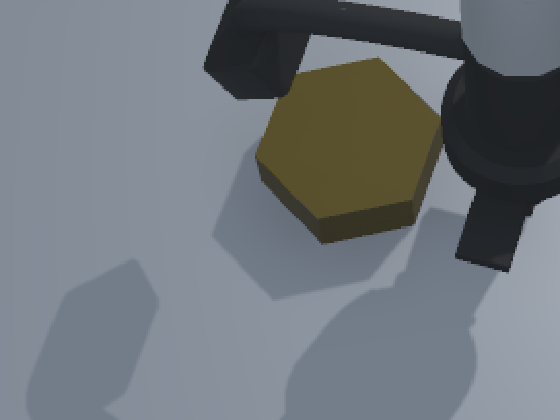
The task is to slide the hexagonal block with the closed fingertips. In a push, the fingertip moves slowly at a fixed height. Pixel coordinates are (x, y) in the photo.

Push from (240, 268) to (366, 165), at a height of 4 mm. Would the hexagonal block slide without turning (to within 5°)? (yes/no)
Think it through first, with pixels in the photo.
In the photo, it goes mostly right.
The center of mass is at (350, 150). Projected to the push's height, it's at (352, 159).
The push's line passes below the center of mass.
Pushing right, below the center of mass, turns it counterclockwise.
Answer: no
